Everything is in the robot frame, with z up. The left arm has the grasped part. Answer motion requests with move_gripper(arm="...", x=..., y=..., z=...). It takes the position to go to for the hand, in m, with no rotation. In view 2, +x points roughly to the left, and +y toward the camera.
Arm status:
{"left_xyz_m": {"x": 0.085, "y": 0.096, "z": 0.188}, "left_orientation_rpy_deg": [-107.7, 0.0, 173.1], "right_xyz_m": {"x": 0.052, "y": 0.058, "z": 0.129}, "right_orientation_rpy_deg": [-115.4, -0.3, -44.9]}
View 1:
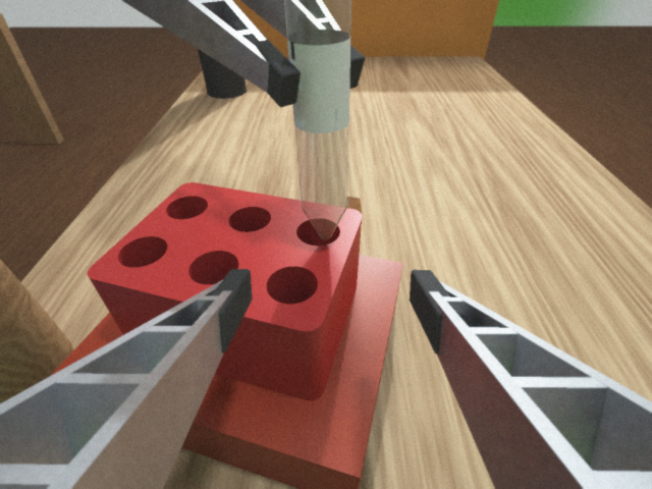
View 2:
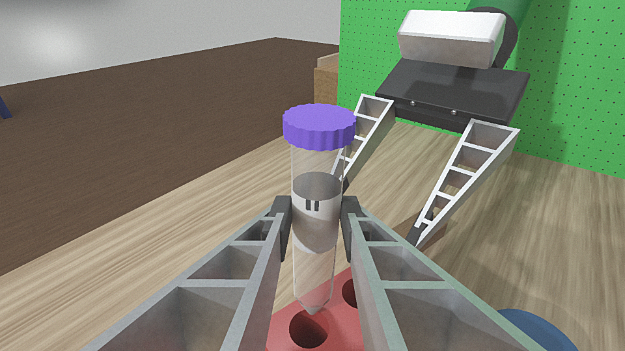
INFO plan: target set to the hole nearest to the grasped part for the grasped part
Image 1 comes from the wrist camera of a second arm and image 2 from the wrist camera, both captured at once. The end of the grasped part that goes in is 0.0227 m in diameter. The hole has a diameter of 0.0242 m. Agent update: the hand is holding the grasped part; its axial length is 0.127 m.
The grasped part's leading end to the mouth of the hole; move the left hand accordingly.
move_gripper(arm="left", x=0.088, y=0.105, z=0.185)
